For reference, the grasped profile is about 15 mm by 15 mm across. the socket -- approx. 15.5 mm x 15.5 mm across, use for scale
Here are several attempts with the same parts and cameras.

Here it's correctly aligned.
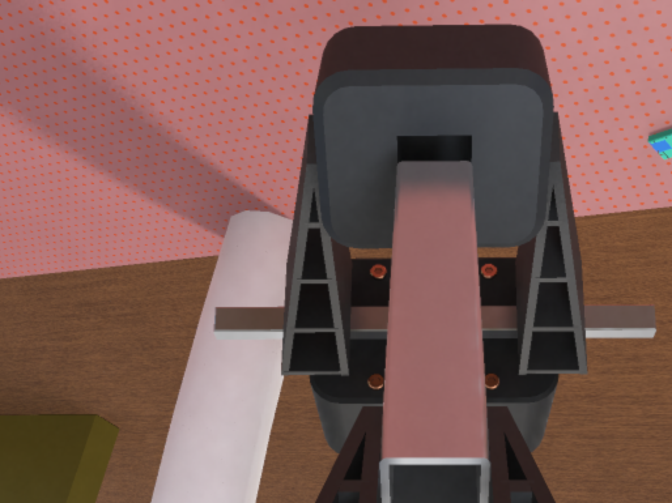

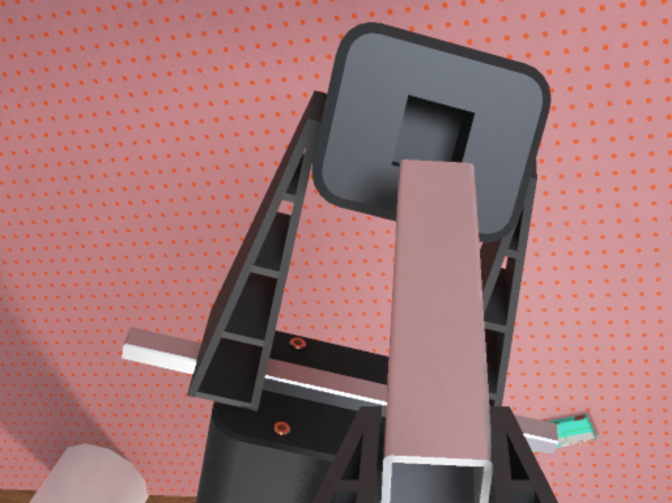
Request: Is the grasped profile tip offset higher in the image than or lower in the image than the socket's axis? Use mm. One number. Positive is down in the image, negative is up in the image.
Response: 9.8
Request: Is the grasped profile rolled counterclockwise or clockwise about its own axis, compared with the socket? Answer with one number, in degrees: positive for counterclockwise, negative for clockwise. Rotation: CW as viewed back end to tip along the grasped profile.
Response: 12
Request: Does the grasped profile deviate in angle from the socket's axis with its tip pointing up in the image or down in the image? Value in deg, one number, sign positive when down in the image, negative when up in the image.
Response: -22
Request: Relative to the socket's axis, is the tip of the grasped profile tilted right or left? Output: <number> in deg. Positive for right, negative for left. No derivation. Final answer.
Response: 5
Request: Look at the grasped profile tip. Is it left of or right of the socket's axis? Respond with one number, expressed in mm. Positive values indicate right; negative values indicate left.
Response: -2.3
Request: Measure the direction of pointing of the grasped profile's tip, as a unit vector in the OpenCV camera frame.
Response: [0.02, -0.66, 0.75]

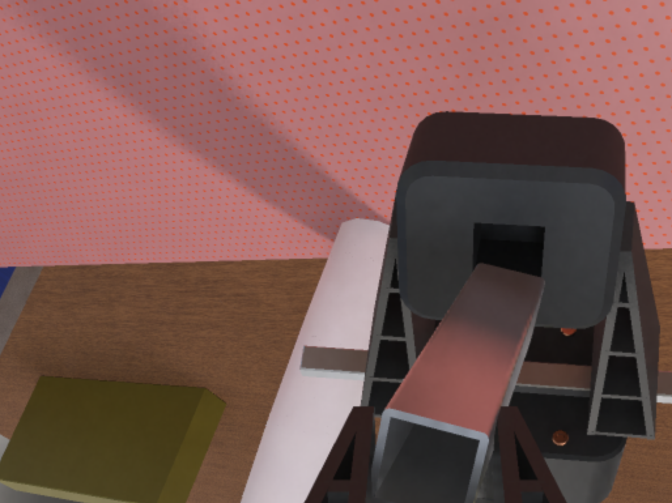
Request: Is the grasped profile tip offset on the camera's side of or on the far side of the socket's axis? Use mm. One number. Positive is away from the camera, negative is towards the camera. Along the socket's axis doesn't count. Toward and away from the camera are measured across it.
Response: 3.2
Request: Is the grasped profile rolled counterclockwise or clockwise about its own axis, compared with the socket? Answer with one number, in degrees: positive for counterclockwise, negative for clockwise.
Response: -9
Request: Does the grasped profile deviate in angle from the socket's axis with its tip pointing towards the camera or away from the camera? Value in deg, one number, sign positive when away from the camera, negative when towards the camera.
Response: 18
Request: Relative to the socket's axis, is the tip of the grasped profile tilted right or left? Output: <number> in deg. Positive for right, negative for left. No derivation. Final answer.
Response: 5
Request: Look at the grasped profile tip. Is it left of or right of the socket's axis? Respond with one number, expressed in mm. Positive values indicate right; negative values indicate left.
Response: 0.6
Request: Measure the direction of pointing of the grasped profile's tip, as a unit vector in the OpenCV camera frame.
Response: [0.20, -0.39, 0.90]
